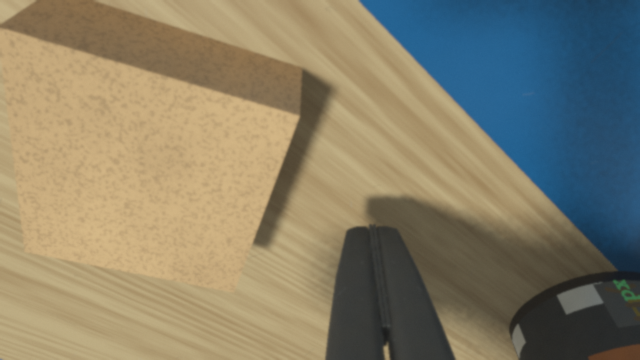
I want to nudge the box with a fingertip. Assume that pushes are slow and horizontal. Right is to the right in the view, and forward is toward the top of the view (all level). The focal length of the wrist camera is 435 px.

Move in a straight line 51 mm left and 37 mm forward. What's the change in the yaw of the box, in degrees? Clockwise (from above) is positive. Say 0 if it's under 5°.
-24

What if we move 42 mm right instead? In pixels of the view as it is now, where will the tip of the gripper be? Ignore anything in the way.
(495, 234)

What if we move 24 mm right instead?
(442, 234)
